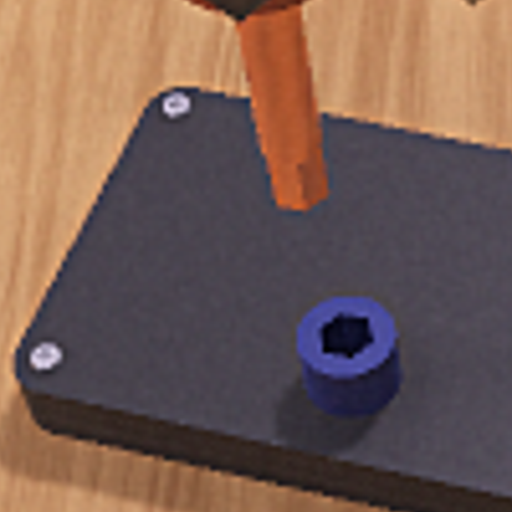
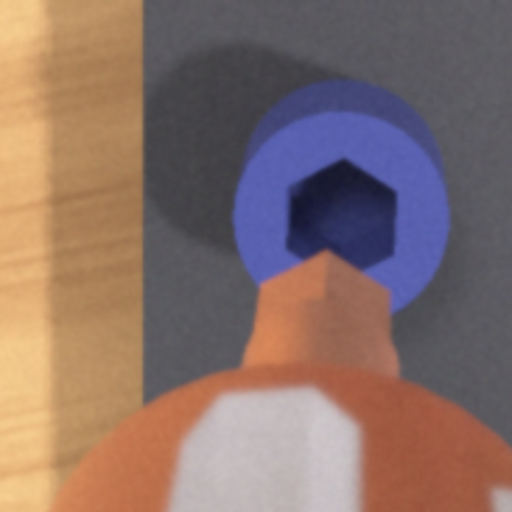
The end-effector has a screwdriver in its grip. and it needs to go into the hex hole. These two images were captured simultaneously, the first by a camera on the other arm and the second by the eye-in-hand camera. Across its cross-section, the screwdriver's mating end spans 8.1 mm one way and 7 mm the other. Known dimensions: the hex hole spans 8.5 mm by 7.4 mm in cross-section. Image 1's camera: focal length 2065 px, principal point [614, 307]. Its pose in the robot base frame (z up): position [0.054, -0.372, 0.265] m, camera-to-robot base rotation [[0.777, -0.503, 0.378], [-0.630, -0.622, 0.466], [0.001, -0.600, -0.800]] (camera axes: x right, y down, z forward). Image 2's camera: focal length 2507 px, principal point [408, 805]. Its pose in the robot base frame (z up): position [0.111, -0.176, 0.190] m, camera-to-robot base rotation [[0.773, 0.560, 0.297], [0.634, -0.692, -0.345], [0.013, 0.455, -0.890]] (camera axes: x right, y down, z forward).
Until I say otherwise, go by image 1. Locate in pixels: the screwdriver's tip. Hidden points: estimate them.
[300, 191]

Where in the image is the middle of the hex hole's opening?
[346, 335]

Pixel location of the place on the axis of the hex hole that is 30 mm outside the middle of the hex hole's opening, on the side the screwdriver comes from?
[323, 203]

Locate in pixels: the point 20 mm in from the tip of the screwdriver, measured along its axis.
[281, 88]

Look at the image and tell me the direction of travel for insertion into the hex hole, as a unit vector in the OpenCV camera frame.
[0.00, 0.60, 0.80]

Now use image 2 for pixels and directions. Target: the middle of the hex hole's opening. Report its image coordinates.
[341, 220]

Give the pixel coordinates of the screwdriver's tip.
[324, 320]

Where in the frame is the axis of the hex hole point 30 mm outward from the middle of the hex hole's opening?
[335, 351]

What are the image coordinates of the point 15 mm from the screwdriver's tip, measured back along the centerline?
[318, 405]

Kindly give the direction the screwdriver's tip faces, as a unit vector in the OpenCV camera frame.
[-0.01, -0.45, 0.89]

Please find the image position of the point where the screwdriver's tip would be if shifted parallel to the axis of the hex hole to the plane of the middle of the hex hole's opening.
[332, 182]

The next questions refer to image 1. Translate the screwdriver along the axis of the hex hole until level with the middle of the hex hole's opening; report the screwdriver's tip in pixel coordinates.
[327, 335]

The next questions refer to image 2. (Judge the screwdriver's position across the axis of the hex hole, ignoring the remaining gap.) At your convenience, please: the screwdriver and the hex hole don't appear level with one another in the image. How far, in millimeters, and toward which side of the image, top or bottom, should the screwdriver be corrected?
Toward the bottom, 3 mm

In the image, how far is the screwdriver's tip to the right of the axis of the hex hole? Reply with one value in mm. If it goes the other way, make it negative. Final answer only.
-1

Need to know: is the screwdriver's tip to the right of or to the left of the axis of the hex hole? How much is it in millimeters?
left, 1 mm

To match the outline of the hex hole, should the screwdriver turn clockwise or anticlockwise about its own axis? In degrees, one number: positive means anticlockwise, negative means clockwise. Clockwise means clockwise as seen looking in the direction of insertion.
0
